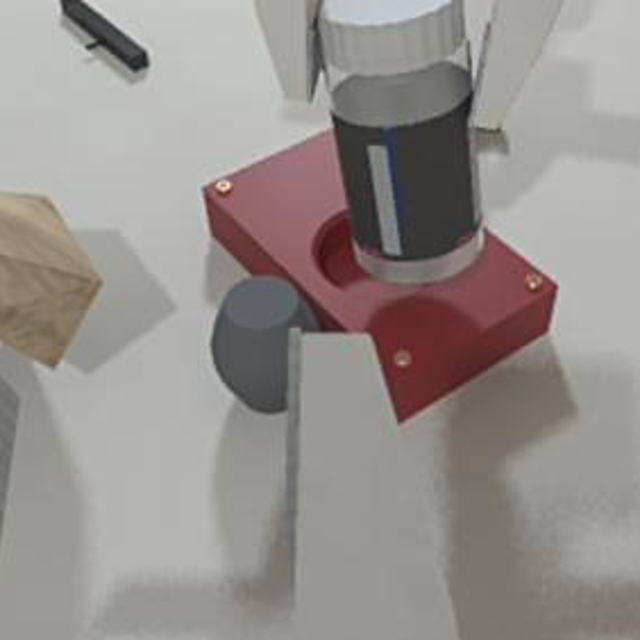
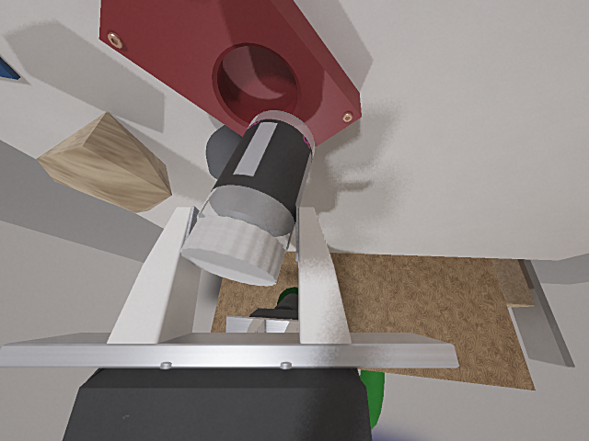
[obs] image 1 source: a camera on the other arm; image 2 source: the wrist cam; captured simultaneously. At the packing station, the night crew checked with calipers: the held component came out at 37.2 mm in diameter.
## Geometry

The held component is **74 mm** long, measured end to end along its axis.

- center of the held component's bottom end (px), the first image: (419, 250)
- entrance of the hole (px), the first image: (381, 248)
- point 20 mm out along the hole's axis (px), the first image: (382, 198)
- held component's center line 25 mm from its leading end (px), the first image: (410, 174)
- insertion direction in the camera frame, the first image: [0.02, 0.63, 0.78]
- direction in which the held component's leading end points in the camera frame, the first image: [0.15, 0.72, 0.68]
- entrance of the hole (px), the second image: (257, 96)
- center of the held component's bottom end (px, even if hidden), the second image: (282, 141)
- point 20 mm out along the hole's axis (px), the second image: (251, 123)
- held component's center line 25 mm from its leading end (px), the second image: (268, 174)
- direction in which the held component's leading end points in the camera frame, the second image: [0.23, -0.83, 0.51]
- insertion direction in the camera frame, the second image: [0.08, -0.90, 0.42]
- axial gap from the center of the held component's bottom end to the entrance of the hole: 0.0147 m
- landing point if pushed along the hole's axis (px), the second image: (284, 123)
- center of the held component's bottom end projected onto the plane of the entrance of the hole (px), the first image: (417, 286)
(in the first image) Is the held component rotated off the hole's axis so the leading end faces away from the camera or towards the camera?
towards
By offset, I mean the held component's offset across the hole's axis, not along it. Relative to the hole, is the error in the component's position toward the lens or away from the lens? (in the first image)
Toward the lens
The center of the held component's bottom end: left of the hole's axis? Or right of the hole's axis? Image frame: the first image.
right
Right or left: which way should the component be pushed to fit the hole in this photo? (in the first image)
It should be pushed to the left.
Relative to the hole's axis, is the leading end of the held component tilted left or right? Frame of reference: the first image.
right
